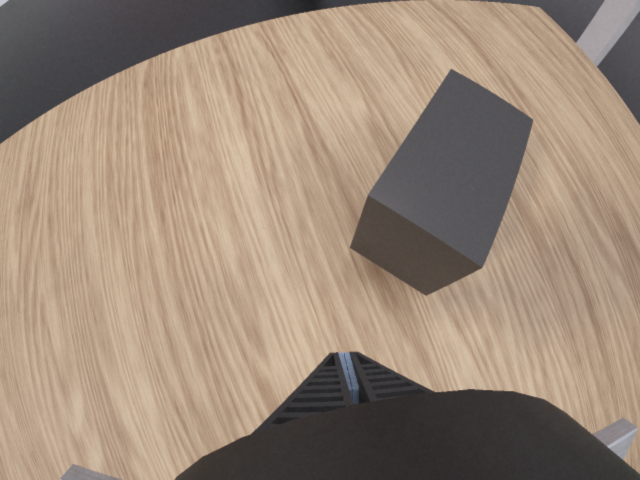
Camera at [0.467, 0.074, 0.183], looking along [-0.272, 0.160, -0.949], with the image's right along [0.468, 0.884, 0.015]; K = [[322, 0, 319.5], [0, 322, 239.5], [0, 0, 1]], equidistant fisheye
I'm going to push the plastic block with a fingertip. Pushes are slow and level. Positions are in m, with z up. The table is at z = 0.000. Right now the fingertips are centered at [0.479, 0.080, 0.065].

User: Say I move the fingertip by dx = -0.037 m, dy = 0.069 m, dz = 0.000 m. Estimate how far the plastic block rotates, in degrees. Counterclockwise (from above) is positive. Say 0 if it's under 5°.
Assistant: 0

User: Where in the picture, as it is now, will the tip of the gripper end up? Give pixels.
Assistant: [441, 201]

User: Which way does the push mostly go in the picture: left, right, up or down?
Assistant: up

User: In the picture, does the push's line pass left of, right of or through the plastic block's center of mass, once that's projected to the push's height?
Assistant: Through it
